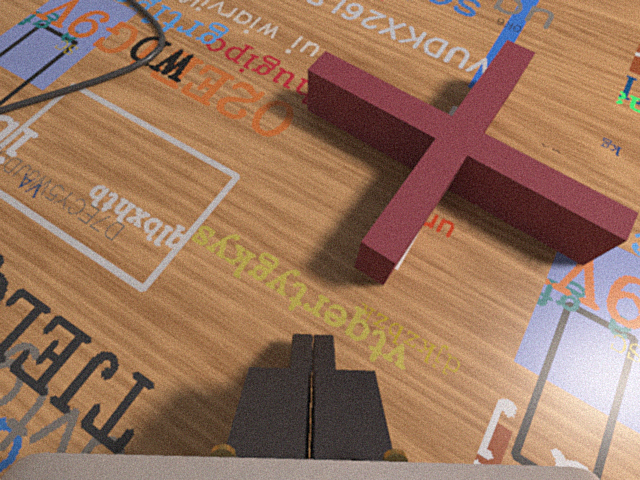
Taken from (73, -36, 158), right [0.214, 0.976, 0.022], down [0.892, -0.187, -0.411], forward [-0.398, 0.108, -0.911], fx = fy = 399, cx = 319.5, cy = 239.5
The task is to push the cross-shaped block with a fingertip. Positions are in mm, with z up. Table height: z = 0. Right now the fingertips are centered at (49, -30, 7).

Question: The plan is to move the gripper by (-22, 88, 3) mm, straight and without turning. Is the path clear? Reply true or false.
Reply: true

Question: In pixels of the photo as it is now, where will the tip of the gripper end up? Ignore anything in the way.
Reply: (511, 245)
